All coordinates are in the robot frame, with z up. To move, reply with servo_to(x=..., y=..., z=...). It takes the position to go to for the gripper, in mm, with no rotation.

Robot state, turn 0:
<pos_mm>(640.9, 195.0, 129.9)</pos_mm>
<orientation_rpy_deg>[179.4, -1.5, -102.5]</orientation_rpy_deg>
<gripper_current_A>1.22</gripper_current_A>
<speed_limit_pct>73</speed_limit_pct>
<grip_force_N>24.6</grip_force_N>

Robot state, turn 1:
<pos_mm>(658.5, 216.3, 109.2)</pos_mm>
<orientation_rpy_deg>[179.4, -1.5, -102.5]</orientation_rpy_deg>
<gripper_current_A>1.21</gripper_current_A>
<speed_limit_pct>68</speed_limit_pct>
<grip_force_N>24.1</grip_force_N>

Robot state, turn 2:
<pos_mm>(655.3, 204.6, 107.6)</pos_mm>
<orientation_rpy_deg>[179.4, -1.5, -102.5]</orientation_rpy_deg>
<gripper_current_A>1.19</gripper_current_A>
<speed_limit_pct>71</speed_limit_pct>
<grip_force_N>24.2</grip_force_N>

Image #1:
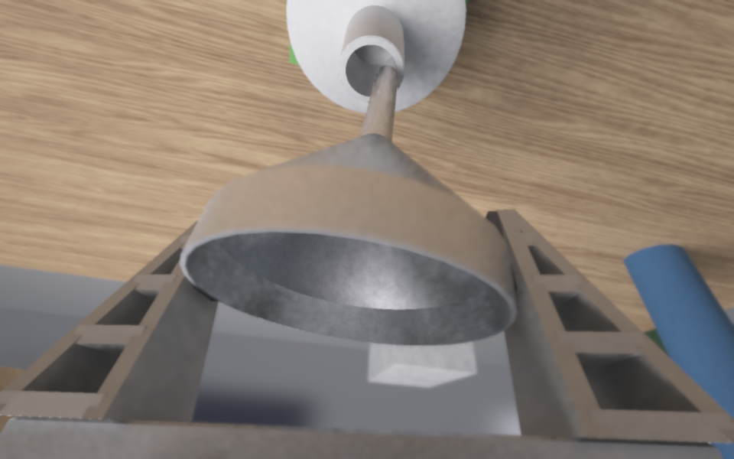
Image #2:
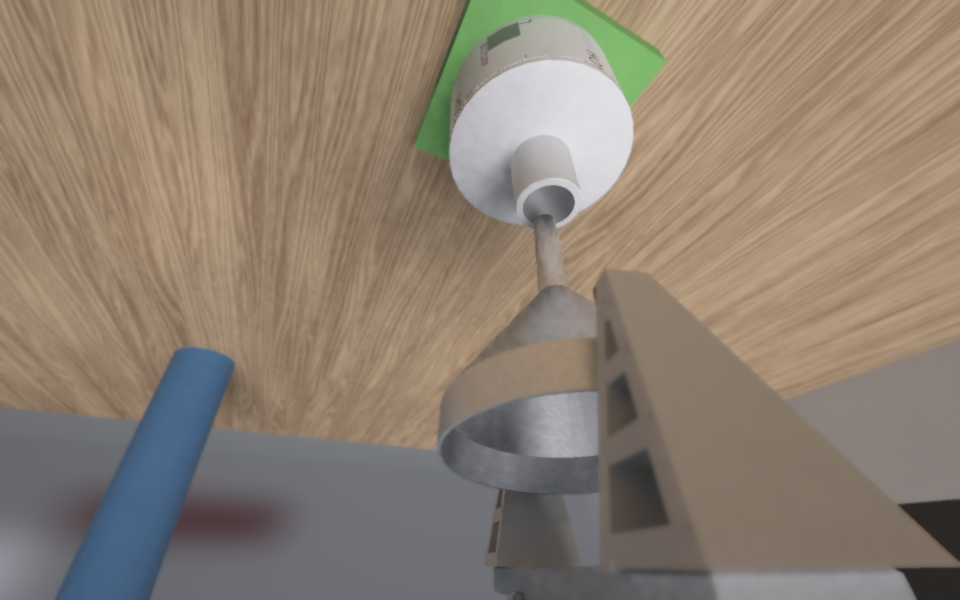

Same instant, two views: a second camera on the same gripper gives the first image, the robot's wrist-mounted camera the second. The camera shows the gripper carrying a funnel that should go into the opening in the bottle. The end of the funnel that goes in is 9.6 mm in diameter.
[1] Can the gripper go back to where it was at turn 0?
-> servo_to(x=640.9, y=195.0, z=129.9)

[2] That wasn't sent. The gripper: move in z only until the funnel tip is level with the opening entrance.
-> servo_to(x=655.3, y=204.6, z=105.3)

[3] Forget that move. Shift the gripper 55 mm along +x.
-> servo_to(x=710.3, y=204.6, z=107.6)
